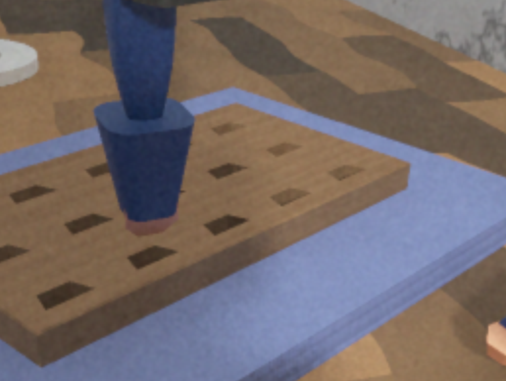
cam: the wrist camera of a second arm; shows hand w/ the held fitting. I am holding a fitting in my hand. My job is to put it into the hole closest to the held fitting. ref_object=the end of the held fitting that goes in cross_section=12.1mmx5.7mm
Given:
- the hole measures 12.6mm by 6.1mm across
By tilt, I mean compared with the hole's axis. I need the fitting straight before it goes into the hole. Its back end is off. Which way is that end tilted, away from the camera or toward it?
Toward the camera.
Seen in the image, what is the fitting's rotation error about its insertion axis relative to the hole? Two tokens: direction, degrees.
clockwise 23
